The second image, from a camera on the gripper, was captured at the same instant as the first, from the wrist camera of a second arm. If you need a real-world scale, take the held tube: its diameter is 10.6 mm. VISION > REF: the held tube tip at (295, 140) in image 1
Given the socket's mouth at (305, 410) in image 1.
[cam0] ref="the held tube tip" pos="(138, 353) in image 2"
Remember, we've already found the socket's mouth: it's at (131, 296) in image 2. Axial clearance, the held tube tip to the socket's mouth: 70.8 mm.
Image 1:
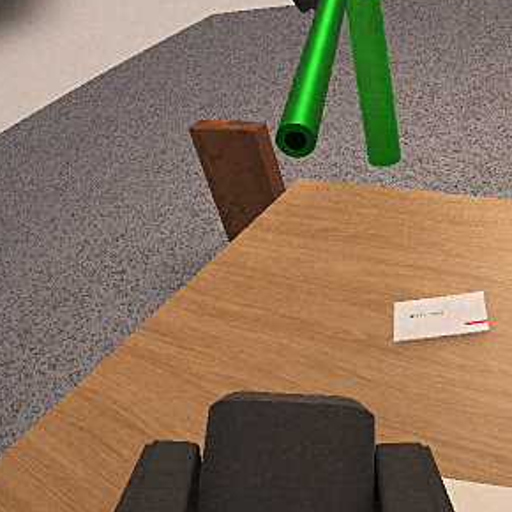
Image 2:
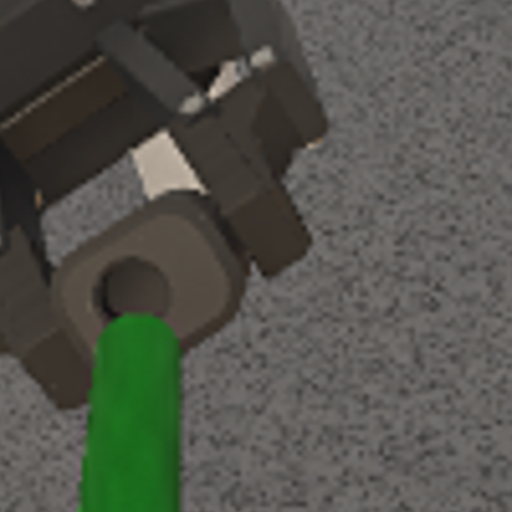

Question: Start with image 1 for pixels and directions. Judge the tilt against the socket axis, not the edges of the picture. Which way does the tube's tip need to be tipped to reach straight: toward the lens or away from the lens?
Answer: Away from the lens, by 13.2°.
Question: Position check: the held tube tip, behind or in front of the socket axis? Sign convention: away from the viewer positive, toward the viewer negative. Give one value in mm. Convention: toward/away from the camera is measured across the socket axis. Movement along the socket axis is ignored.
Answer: 3.6
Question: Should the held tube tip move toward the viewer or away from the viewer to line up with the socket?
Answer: Toward
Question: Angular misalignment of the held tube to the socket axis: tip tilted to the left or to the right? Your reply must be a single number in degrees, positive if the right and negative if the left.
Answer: -4.9
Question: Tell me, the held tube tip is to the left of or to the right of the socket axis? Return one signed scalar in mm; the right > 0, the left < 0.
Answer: -6.8
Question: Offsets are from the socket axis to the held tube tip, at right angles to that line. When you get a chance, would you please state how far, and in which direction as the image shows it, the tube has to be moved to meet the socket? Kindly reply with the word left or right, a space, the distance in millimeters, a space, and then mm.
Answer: right 6.8 mm
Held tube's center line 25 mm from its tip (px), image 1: (308, 93)
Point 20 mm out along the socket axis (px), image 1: (311, 316)
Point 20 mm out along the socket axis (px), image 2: (119, 311)
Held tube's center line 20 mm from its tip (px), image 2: (134, 419)
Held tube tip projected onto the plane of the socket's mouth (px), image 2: (178, 288)
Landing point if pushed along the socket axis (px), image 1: (269, 412)
